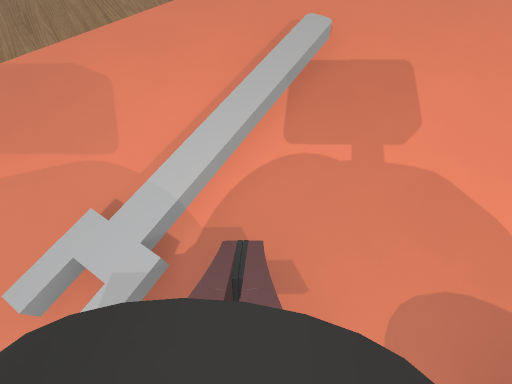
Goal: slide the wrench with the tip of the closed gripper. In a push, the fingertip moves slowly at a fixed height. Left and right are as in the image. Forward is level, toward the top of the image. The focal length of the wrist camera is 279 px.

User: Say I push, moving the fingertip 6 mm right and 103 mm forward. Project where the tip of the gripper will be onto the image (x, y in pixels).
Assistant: (258, 83)

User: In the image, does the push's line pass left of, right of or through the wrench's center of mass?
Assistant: Right of it

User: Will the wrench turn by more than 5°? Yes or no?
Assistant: Yes
